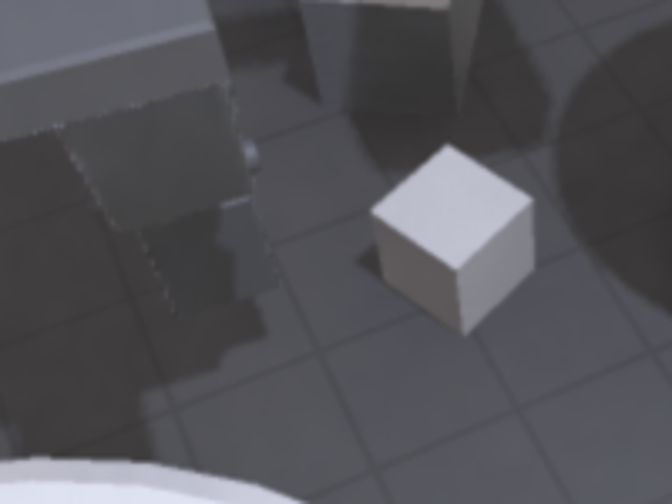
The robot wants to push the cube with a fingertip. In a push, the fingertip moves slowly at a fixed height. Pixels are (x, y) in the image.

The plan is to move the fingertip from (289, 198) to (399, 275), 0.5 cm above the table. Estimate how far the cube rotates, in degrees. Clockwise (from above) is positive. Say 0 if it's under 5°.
-44

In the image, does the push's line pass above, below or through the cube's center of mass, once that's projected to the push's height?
Below it

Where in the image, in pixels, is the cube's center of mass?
(455, 241)

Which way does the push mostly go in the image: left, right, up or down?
right
